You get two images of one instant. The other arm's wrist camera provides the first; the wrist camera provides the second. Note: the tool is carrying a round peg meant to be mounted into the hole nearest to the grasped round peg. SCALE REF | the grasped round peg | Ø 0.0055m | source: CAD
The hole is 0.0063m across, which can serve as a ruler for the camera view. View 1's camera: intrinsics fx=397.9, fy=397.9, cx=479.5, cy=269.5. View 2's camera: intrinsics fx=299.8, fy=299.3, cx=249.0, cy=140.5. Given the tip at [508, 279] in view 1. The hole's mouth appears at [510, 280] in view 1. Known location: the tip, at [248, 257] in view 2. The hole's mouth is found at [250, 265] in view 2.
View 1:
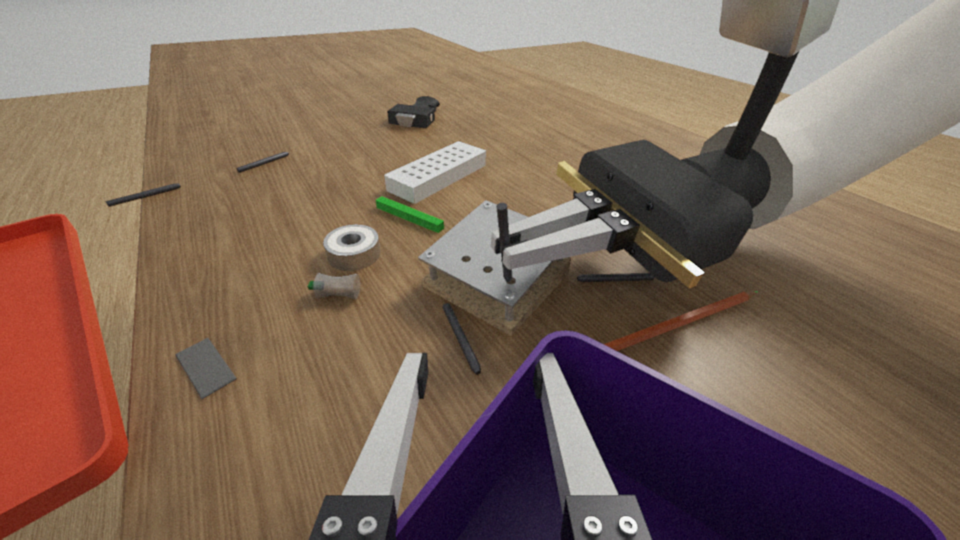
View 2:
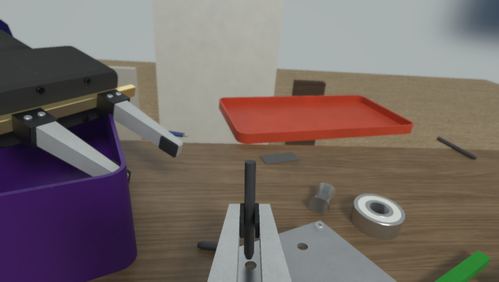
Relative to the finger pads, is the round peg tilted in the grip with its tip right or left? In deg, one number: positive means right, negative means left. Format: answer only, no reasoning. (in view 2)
-0.8

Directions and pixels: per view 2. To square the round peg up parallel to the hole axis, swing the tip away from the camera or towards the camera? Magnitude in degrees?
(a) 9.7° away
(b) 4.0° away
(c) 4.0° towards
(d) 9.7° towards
b

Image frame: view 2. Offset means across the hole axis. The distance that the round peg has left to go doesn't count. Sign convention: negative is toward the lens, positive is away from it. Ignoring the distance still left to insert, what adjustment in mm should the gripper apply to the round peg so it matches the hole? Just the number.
-2

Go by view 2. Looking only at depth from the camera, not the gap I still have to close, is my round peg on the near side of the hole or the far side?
It's on the far side.

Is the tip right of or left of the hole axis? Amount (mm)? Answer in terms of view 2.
left, 1 mm

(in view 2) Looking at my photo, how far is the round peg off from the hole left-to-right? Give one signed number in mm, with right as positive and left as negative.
-1 mm

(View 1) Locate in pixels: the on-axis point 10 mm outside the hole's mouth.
[511, 268]

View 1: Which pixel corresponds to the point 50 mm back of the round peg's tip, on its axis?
[502, 213]

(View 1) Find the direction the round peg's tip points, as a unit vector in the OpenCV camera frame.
[0.11, 0.68, 0.73]

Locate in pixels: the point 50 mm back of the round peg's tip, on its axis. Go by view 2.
[250, 170]

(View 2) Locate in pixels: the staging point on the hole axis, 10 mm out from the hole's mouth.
[251, 249]

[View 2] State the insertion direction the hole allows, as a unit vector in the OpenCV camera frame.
[-0.02, 0.94, 0.34]

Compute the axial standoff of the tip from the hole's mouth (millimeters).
3 mm

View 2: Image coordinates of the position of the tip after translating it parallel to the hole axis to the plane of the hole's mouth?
[248, 262]

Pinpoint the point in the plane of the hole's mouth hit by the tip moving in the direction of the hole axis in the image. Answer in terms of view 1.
[508, 283]
